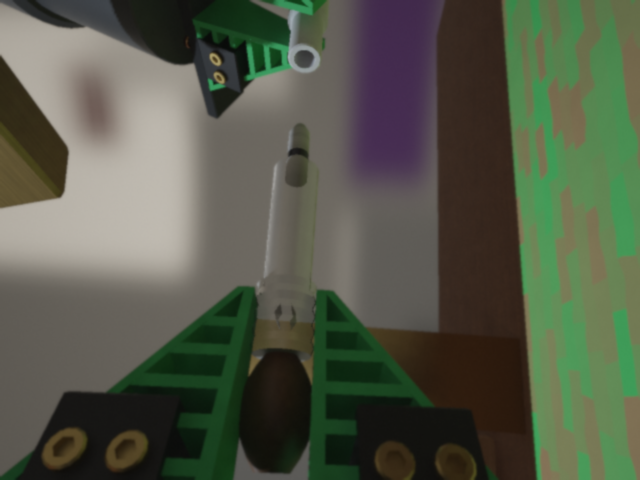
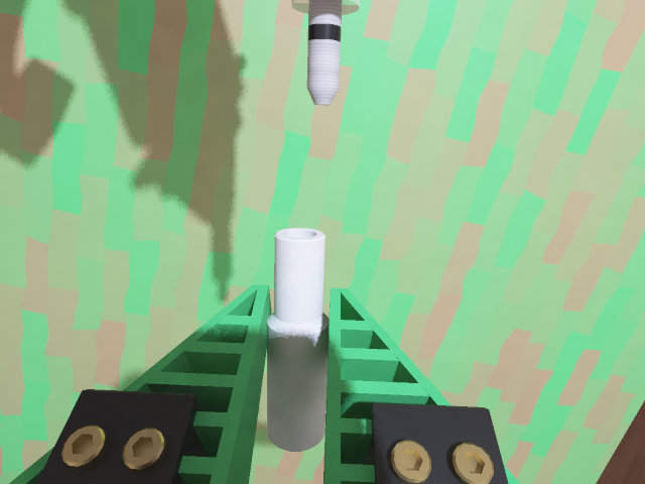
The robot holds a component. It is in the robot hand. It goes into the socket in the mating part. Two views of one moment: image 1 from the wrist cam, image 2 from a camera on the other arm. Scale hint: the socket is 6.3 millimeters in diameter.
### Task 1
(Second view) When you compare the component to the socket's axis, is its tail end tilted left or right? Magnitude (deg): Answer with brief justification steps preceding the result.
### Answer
Tip at [322, 104]
10 mm back along its center line: [324, 43]
If it were straight, that would be at [324, 43]
The difference has a component of 0.0 px left
At about 5.76 px/mm, that's 0.0 / 5.76 = 0.0 mm
Its tail end leans asin(0.0 / 10) = 0° that way
=> 0°
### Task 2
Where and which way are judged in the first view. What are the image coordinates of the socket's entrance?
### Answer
[304, 59]
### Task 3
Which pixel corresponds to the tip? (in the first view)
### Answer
[300, 126]
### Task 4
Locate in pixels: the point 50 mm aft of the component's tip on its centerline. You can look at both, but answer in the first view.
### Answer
[286, 295]
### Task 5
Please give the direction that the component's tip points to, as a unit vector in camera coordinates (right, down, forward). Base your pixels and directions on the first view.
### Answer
[0.04, -0.87, 0.49]
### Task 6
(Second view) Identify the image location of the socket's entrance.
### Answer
[300, 233]
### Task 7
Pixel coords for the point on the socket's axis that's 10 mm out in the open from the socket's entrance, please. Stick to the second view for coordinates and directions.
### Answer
[301, 182]
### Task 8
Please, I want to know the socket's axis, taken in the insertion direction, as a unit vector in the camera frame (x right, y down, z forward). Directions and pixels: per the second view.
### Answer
[-0.03, 0.96, 0.27]
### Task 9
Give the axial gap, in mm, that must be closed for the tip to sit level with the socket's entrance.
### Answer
24.1 mm
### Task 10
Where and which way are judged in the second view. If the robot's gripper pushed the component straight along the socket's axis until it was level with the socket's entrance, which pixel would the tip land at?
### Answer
[318, 233]
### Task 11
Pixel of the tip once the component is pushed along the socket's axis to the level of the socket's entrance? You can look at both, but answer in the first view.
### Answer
[305, 69]
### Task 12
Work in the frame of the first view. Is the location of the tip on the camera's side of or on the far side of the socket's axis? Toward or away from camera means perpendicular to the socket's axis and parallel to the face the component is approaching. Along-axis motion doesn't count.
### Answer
Far side
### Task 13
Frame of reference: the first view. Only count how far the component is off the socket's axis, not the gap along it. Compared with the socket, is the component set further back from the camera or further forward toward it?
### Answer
Further back
